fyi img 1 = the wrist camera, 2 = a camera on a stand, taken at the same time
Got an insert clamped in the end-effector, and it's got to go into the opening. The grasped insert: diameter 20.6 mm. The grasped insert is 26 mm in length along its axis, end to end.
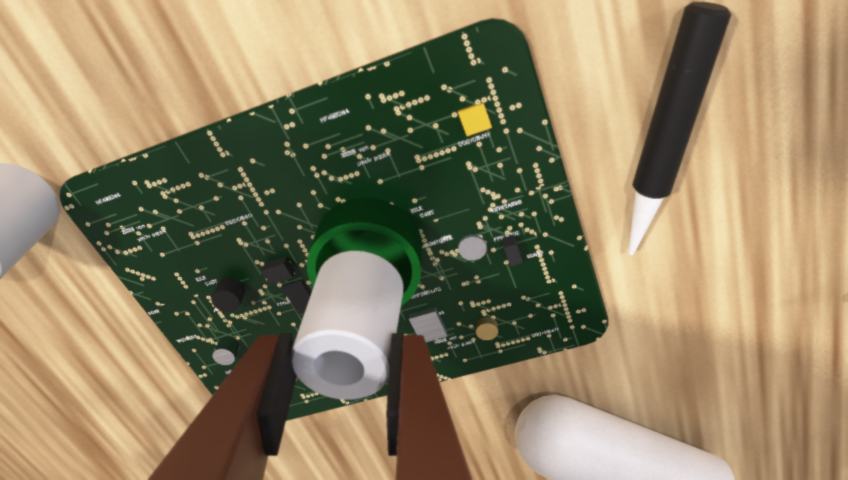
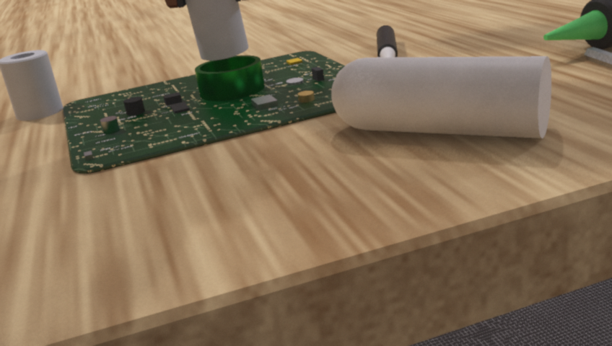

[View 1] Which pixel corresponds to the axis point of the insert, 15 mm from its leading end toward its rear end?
[349, 329]
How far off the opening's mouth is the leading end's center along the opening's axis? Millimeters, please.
5.3 mm
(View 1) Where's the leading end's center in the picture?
[360, 285]
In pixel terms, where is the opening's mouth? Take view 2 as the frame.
[227, 64]
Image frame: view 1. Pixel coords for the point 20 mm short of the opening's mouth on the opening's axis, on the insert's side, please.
[354, 324]
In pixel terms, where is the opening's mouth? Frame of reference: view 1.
[363, 271]
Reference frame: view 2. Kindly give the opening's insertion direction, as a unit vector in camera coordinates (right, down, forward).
[0.13, 0.91, 0.39]
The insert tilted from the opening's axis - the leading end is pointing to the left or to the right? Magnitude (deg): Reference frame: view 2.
4° right
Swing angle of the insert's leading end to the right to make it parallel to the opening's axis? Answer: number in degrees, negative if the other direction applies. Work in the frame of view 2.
-4
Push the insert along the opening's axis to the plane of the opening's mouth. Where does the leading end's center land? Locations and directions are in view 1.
[362, 272]
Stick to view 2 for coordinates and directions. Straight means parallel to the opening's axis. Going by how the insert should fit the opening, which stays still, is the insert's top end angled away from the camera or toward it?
The top end is angled 3 degrees toward the camera.
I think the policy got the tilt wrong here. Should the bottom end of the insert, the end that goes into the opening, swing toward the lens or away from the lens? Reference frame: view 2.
toward
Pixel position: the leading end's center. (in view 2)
[224, 52]
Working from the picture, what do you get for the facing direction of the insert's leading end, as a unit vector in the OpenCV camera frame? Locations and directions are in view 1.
[0.08, -0.59, 0.80]
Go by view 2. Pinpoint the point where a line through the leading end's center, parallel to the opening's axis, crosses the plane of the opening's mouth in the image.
[226, 64]
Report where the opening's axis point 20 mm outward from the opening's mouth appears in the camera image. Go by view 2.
[219, 16]
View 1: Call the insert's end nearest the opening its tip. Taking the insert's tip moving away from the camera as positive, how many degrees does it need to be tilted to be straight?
4°
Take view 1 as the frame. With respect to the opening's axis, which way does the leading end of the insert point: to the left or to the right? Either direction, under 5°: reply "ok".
ok
